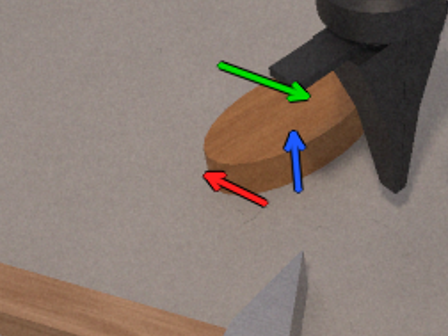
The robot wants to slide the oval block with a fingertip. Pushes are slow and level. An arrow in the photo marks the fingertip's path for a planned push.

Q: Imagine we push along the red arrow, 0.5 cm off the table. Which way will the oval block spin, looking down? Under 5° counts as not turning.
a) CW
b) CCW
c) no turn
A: a

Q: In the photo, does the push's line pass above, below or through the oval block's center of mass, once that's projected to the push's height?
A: Below it

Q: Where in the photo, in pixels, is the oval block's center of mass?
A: (292, 124)

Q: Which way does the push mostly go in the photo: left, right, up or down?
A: left

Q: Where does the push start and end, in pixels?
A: From (264, 203) to (207, 175)
